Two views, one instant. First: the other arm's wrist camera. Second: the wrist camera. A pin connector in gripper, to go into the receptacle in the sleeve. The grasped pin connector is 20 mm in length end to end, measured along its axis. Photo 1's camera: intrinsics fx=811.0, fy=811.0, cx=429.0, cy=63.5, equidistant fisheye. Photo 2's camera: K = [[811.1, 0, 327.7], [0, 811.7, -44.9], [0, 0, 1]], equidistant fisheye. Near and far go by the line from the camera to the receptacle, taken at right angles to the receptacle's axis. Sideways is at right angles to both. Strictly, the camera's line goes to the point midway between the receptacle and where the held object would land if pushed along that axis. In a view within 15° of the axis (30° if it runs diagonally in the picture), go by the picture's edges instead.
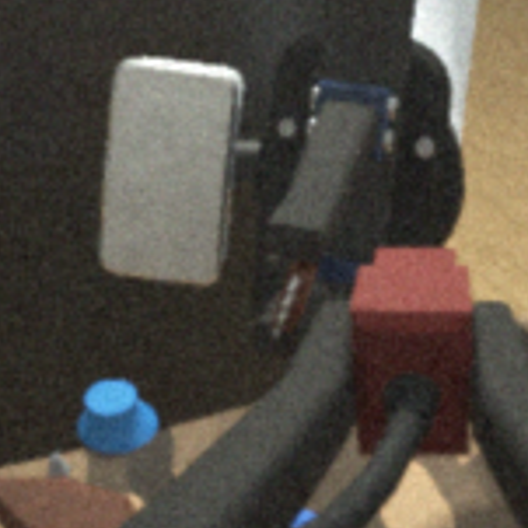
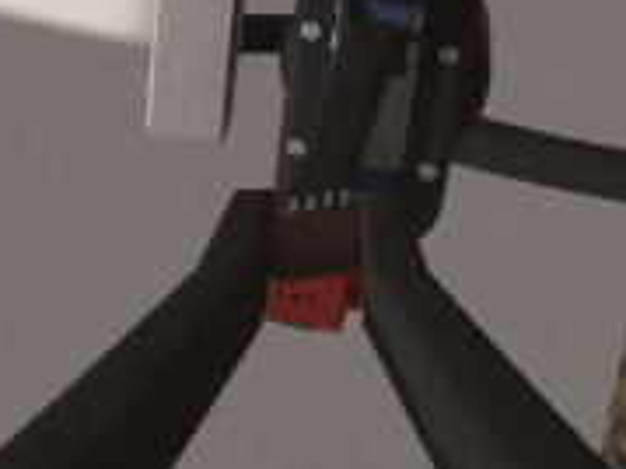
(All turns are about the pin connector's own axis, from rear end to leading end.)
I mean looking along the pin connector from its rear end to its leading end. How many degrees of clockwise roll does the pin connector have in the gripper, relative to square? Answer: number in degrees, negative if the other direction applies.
-12
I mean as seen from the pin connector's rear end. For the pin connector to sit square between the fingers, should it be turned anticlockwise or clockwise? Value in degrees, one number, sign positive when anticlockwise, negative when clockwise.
-12
